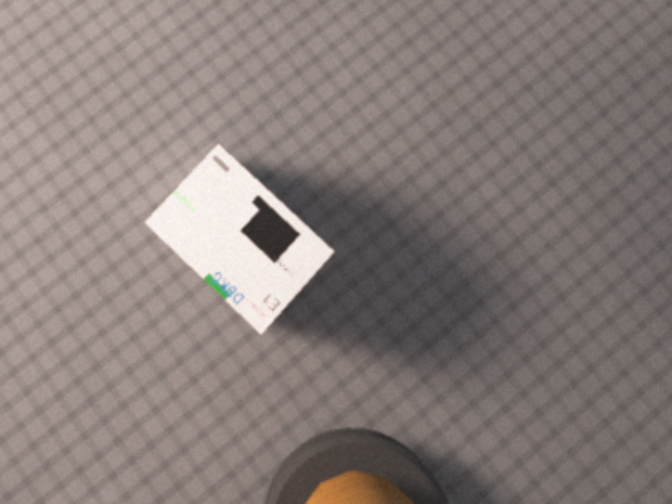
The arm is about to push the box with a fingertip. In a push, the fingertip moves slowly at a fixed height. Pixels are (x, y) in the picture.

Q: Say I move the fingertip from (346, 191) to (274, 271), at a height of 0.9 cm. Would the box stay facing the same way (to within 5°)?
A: No.
